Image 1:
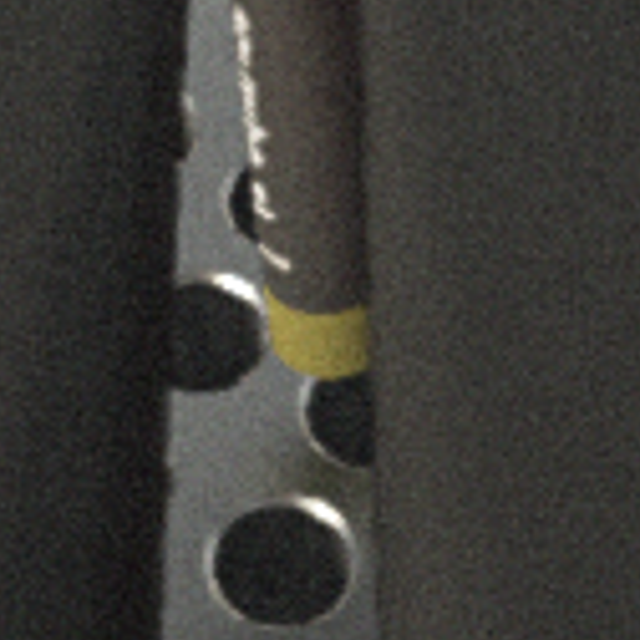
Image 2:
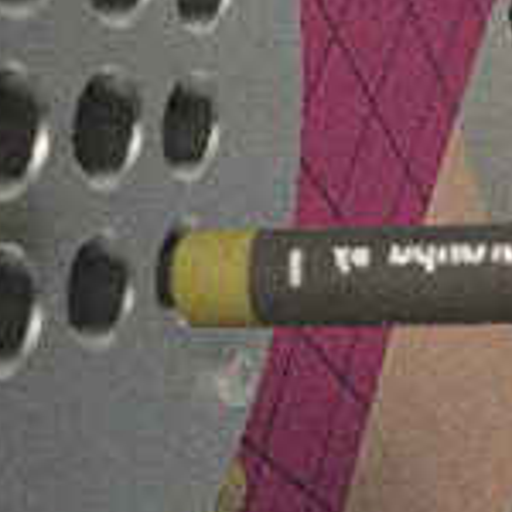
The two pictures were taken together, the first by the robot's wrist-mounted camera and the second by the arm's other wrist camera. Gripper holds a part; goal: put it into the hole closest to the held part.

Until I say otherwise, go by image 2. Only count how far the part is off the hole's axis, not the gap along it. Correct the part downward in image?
Yes
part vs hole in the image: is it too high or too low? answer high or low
high
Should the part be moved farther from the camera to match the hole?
Yes
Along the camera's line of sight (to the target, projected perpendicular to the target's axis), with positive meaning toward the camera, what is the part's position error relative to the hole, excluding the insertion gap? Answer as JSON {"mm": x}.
{"mm": 2}
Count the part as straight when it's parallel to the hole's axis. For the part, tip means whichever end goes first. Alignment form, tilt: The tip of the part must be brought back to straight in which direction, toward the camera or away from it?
The tip must be brought back 7° away from the camera.
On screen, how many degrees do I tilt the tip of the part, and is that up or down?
9°, up
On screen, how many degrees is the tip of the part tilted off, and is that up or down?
9°, down
